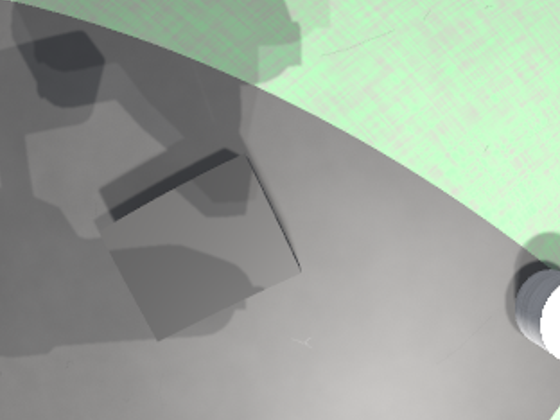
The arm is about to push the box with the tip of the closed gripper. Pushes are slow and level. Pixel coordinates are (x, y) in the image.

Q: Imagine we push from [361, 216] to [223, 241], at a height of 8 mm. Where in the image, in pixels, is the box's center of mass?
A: [203, 246]

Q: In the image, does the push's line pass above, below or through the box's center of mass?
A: Through it

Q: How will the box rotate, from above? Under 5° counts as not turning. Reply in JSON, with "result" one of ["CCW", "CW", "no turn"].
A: {"result": "no turn"}
